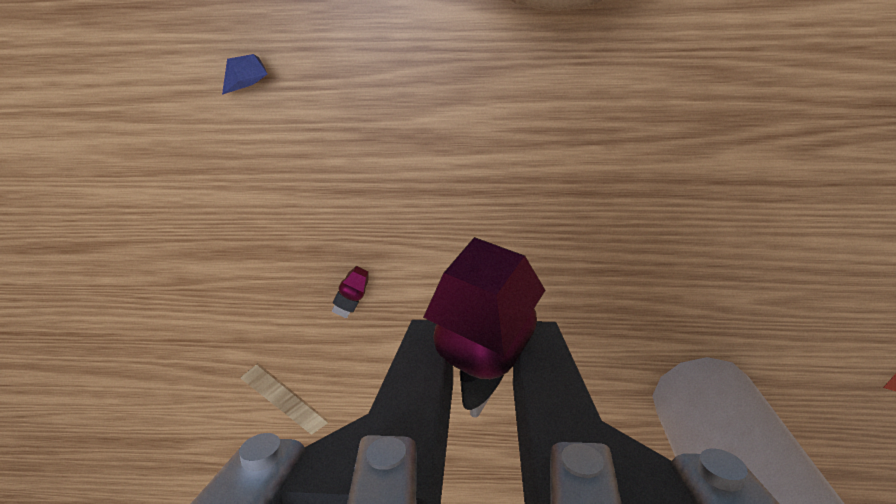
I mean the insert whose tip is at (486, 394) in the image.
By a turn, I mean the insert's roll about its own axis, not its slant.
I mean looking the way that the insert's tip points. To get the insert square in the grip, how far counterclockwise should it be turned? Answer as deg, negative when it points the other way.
29
